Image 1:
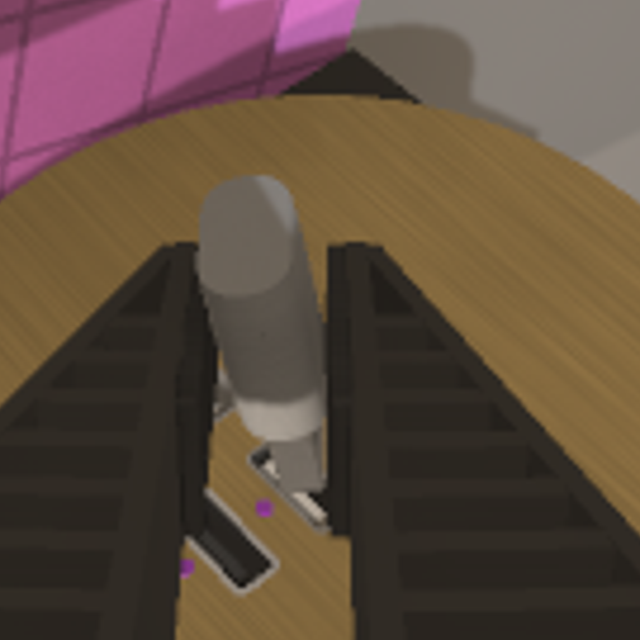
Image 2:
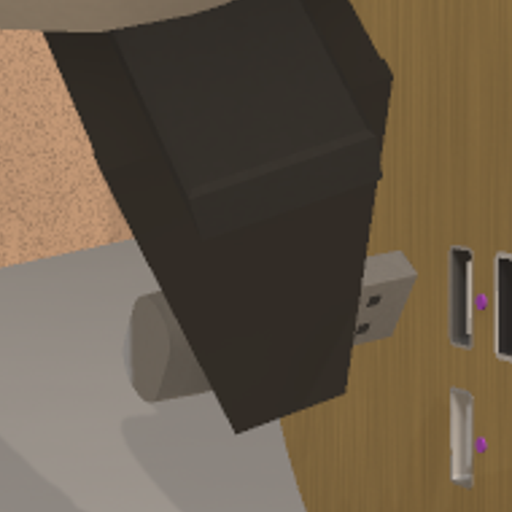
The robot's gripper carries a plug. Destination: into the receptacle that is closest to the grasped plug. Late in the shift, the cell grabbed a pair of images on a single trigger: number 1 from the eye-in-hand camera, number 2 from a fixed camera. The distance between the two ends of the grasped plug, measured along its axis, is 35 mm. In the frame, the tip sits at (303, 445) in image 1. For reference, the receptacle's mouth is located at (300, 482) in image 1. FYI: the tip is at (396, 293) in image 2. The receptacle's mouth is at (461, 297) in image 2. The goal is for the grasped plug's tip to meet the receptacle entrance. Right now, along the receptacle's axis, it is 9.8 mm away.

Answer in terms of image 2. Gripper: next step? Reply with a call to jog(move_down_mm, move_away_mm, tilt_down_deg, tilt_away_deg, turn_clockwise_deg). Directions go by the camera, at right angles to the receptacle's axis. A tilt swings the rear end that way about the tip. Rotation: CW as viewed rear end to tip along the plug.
jog(1.0, 0.5, -8, 4, -41)
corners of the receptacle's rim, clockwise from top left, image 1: (248, 458), (281, 434), (353, 505), (320, 531)
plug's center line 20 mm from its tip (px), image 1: (272, 334)
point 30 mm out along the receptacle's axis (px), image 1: (298, 330)
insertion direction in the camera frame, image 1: [0.00, 0.65, 0.76]
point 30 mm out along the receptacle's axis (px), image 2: (249, 310)
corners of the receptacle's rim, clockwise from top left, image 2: (451, 248), (471, 251), (471, 346), (451, 341)
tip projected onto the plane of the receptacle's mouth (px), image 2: (462, 289)
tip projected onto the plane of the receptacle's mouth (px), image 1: (303, 490)
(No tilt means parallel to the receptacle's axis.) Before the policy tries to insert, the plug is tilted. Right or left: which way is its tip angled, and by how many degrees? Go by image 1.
Right, 8 degrees
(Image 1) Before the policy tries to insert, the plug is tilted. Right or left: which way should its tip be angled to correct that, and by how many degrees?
Left, 8 degrees
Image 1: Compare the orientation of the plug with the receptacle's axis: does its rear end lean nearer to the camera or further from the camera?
further
